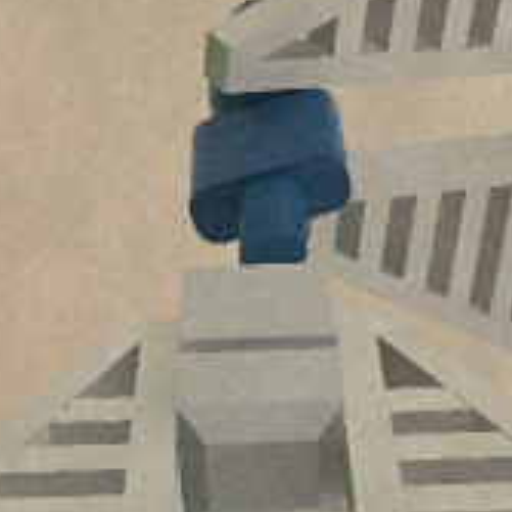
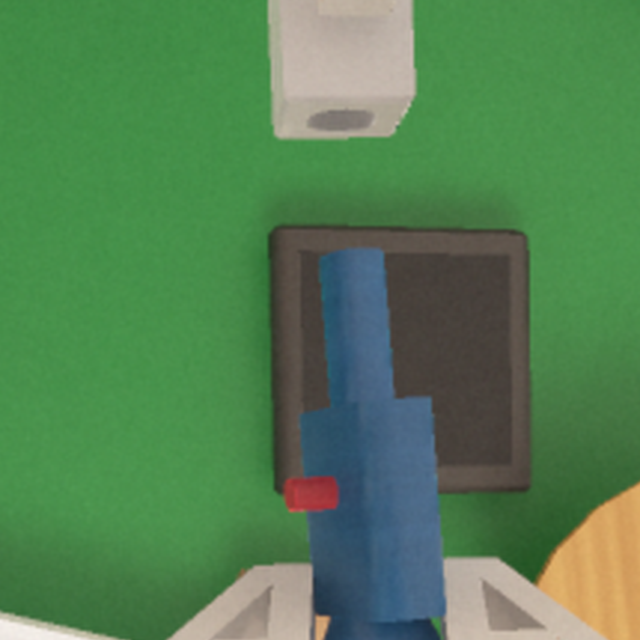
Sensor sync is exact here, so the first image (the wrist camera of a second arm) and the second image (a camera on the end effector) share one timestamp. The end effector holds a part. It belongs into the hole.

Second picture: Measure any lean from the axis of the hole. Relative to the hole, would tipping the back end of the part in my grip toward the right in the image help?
No

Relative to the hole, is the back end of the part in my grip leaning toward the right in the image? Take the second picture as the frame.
Yes

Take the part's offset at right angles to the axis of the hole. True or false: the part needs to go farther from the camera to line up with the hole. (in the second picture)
True

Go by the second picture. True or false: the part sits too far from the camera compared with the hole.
False
